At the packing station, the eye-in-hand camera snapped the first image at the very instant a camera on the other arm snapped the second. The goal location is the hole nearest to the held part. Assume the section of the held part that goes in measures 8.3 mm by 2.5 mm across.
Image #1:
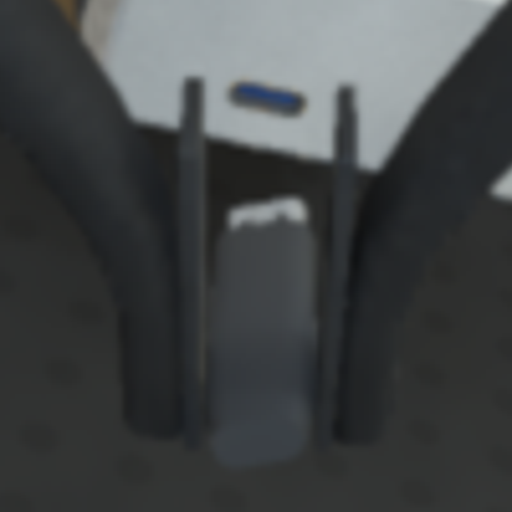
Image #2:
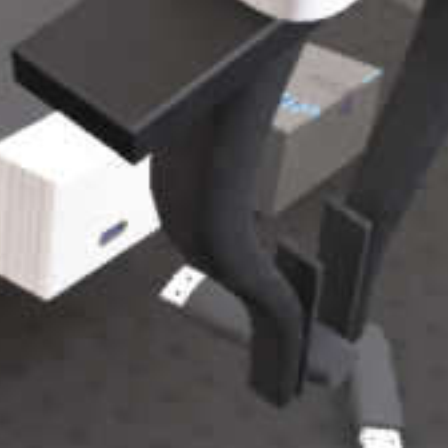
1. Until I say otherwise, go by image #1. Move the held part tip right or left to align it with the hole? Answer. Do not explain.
right
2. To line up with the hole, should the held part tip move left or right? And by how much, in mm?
right, 2.4 mm
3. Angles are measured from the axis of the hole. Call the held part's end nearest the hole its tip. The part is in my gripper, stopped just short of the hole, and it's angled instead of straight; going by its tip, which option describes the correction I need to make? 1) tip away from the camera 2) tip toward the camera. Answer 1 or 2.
2
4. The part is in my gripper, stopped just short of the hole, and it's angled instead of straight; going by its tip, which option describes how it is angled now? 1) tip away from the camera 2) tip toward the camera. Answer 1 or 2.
1
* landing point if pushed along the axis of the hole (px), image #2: (108, 249)
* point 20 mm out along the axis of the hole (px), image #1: (288, 213)
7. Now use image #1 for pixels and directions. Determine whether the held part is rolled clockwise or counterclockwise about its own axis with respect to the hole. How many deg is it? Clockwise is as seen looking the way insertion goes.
counterclockwise, 31°
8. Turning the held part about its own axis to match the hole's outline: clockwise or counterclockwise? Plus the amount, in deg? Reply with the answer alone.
clockwise, 31°
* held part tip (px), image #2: (174, 283)
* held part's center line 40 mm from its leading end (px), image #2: (334, 362)
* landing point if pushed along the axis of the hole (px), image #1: (250, 121)
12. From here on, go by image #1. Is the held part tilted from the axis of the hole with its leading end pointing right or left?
right
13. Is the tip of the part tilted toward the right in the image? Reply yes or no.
yes
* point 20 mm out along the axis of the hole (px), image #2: (194, 274)
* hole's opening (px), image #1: (267, 99)
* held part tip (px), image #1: (266, 214)
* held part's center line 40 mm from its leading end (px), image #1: (258, 428)
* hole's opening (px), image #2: (112, 232)
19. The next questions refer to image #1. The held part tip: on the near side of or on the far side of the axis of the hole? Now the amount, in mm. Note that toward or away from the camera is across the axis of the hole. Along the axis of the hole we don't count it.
far side, 2.7 mm
